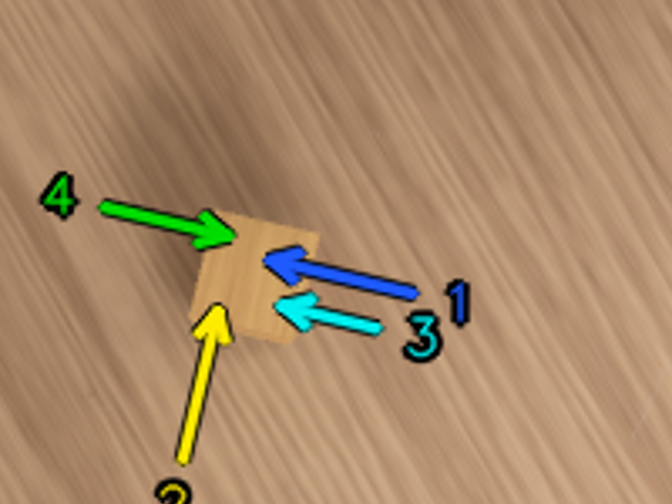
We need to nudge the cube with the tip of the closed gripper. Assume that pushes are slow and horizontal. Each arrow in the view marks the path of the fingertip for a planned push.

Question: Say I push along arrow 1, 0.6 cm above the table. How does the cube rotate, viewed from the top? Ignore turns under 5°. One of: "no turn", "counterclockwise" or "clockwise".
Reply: counterclockwise
